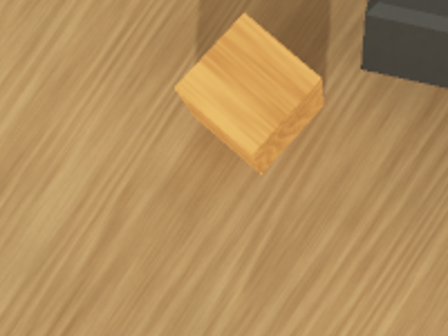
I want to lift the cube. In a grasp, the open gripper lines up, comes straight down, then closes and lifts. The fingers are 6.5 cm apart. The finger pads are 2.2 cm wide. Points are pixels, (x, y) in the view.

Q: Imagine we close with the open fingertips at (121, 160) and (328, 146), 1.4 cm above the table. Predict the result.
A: It slips out as the fingers close.
